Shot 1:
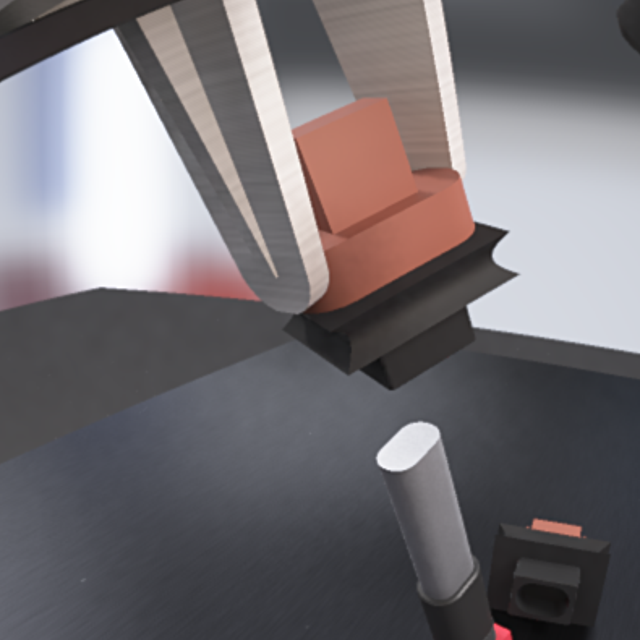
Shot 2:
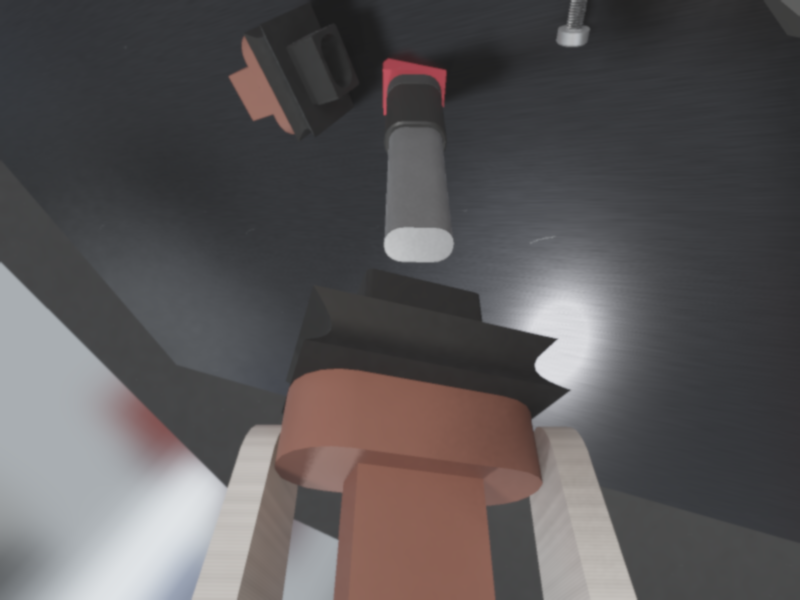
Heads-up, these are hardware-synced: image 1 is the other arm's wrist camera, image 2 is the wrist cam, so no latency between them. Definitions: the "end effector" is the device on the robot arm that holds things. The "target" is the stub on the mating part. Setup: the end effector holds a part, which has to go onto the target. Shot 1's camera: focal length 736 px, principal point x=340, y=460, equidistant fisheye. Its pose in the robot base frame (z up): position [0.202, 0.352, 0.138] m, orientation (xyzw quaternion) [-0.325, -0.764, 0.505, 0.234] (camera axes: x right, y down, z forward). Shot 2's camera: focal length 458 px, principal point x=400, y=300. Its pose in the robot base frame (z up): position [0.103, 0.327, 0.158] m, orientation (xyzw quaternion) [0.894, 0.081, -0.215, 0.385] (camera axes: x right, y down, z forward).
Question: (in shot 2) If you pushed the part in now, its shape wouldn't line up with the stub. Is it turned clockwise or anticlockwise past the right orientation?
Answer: It's turned clockwise past it.
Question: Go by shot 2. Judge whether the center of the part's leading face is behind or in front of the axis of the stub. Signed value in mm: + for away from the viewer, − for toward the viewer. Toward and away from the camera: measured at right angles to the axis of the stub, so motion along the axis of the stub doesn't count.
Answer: -8.8
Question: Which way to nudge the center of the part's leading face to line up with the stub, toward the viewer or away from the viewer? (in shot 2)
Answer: Away
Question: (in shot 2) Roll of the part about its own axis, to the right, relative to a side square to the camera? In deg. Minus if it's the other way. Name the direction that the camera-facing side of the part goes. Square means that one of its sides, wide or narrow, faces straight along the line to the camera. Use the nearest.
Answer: +20
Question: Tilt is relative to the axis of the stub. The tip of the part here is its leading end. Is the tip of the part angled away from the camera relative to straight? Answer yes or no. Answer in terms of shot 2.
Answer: no
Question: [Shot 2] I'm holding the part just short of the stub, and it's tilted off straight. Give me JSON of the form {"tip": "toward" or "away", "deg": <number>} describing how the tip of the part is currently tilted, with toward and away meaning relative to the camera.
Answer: {"tip": "toward", "deg": 4}
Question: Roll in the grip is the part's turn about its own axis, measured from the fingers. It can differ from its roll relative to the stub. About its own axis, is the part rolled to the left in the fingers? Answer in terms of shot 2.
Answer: No
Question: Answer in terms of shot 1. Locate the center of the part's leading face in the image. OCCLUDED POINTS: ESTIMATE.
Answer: x=414, y=353
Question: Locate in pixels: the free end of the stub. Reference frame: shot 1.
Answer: x=408, y=445
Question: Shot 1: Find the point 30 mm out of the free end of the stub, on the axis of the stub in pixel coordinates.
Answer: x=377, y=348
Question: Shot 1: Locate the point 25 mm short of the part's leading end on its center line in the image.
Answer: x=380, y=253
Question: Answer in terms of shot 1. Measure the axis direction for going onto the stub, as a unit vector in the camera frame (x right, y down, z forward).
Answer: [0.29, 0.72, 0.63]
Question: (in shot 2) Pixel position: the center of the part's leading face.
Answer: x=411, y=305
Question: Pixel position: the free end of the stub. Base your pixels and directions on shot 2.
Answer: x=418, y=245
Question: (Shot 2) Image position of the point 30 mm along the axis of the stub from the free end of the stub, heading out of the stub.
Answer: x=421, y=334
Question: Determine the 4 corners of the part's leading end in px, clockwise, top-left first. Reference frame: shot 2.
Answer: x=367, y=265, x=481, y=292, x=447, y=337, x=346, y=317
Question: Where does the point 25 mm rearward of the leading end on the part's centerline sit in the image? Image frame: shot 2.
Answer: x=412, y=419
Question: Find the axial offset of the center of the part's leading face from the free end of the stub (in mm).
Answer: 29.1 mm
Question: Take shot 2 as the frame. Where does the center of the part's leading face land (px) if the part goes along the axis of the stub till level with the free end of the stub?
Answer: x=410, y=218
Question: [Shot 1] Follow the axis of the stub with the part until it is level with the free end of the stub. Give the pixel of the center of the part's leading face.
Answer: x=441, y=449
